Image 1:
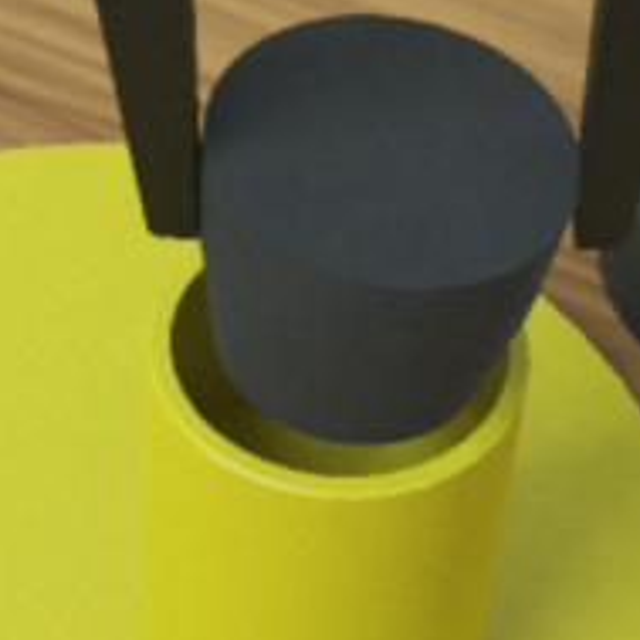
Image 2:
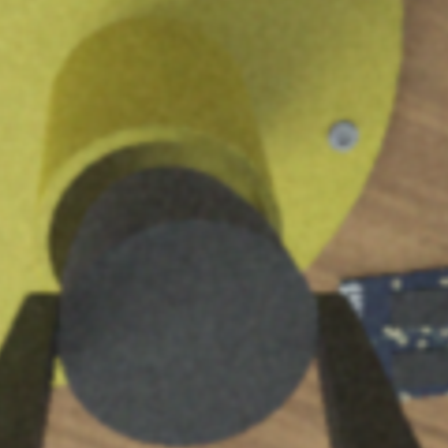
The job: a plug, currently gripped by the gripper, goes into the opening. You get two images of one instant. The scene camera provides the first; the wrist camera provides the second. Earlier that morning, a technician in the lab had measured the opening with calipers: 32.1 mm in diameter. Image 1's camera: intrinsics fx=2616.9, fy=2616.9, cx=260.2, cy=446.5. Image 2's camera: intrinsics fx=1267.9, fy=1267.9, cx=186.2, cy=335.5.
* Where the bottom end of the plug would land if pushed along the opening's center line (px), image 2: (166, 246)
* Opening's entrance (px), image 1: (339, 343)

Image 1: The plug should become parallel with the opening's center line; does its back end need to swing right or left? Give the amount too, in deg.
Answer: 4 deg left

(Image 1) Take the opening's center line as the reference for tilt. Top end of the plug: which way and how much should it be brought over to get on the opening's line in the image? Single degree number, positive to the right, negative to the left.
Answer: -4°
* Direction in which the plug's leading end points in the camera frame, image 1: [-0.12, 0.62, 0.78]
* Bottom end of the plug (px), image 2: (166, 249)
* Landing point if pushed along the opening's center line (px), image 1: (350, 345)
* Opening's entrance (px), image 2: (159, 245)
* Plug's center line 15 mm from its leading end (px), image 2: (179, 300)
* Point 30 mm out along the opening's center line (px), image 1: (362, 111)
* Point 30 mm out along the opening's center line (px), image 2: (167, 353)
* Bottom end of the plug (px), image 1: (351, 337)
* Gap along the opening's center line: 1.1 mm
